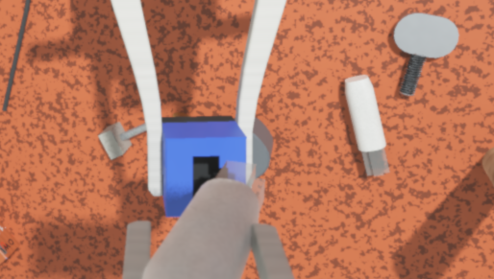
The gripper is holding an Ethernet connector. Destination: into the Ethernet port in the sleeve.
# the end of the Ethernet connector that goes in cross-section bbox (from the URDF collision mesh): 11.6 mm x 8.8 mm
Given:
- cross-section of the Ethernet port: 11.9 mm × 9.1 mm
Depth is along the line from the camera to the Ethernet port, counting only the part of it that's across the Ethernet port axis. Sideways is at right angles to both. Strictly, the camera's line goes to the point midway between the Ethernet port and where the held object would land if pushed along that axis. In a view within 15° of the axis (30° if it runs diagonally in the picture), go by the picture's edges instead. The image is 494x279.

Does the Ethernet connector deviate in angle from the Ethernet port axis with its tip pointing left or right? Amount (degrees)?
19° right
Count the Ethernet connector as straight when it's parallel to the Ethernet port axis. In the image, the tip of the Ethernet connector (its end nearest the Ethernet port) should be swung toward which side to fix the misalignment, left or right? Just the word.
left
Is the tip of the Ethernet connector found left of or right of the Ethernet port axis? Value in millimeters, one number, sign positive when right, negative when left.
+7
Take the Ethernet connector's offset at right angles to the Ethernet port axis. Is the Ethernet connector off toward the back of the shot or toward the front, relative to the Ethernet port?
Toward the front
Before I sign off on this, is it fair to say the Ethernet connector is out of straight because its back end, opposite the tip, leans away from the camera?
No
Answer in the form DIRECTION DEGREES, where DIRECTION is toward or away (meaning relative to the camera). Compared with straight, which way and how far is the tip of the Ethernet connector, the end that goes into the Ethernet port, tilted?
away 9
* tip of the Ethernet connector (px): (240, 186)
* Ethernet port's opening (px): (206, 178)
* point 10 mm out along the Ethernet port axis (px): (211, 192)
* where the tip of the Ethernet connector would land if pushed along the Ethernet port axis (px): (228, 162)
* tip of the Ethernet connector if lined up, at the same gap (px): (215, 203)
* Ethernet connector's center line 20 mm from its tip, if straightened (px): (259, 224)
